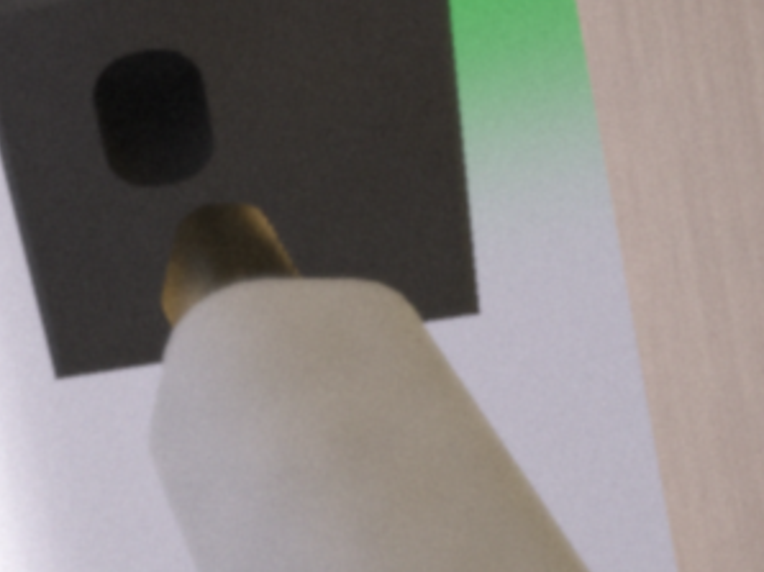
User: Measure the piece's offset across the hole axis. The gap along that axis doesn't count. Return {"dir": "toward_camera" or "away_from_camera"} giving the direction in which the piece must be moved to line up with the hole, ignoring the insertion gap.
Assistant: {"dir": "toward_camera"}

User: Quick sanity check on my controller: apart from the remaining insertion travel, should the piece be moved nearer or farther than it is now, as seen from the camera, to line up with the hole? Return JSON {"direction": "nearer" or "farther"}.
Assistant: {"direction": "nearer"}

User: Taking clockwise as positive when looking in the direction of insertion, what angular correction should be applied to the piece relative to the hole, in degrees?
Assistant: -19°

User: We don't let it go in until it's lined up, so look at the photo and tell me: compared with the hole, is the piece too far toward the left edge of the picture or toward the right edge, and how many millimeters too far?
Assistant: Toward the right edge, 2 mm

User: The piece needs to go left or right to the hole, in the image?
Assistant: Left

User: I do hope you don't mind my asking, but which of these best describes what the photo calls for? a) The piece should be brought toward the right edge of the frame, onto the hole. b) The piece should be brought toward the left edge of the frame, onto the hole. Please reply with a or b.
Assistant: b

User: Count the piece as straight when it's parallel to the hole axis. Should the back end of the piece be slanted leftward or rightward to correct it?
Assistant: It should be slanted leftward.

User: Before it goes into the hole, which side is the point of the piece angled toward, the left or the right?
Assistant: It's angled toward the left.
